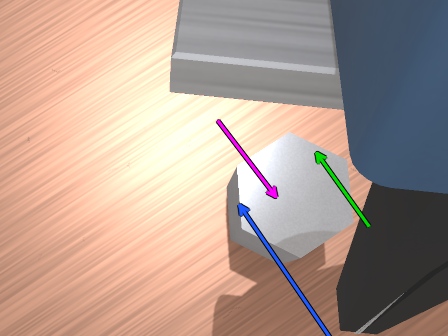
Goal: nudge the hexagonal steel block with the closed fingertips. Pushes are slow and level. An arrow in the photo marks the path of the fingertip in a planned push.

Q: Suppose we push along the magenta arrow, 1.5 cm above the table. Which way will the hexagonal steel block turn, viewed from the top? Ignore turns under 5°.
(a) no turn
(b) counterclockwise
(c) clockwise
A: a
